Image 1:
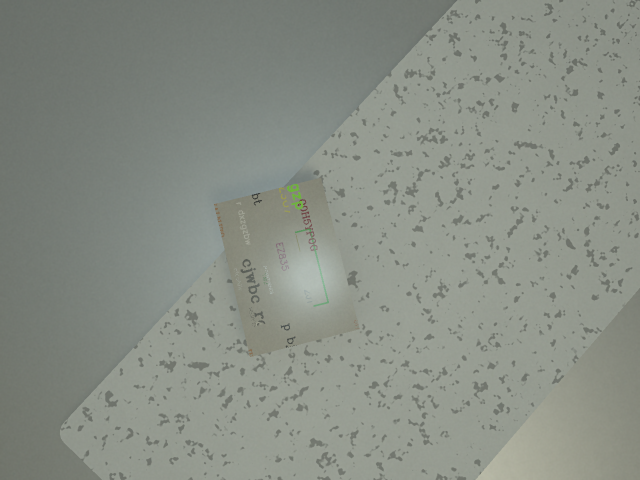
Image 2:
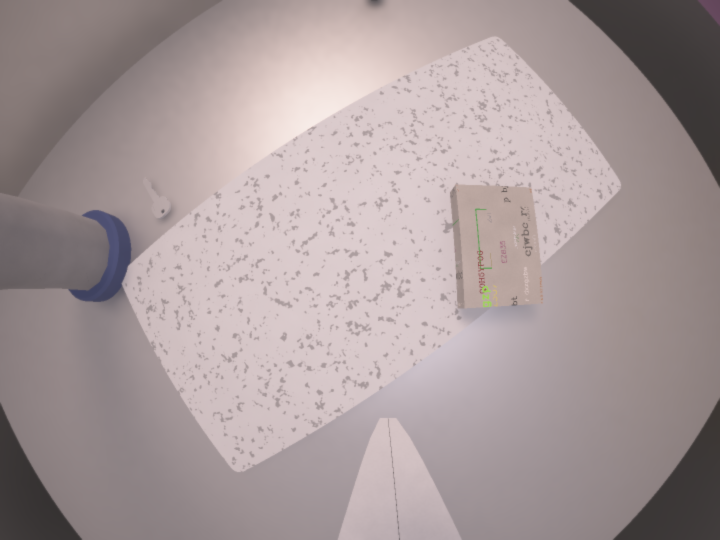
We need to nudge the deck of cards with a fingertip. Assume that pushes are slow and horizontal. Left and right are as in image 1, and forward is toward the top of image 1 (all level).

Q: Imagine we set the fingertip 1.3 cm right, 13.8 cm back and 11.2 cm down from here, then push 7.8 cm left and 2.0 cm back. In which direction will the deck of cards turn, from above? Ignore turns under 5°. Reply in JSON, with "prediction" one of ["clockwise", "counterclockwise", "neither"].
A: {"prediction": "clockwise"}
